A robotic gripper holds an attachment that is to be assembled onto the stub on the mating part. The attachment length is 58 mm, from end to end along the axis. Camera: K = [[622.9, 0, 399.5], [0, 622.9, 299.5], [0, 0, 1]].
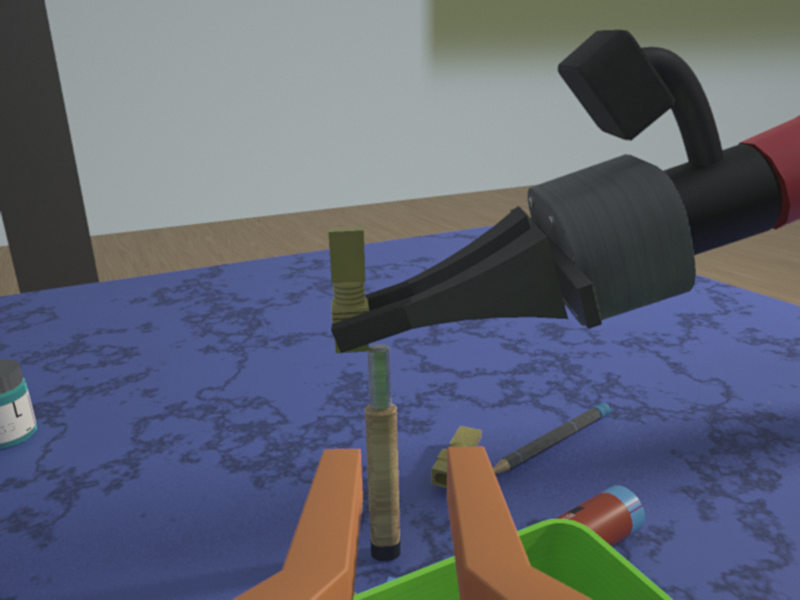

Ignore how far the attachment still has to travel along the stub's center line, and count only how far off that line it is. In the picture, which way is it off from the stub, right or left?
left
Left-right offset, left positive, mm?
12.7 mm
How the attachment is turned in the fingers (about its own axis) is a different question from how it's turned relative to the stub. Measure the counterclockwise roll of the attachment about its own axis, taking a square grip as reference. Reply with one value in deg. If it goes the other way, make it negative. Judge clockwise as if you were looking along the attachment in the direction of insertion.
+3
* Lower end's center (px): (351, 347)
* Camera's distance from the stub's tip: 30.0 cm
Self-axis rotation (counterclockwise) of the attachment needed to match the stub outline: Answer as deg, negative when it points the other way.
-3
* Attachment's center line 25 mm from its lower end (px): (349, 298)
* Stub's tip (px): (378, 346)
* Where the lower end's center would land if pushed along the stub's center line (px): (351, 347)
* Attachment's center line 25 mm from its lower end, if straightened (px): (349, 297)
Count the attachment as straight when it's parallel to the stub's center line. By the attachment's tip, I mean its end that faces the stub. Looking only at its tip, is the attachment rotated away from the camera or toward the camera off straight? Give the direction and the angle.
Away from the camera, 3°
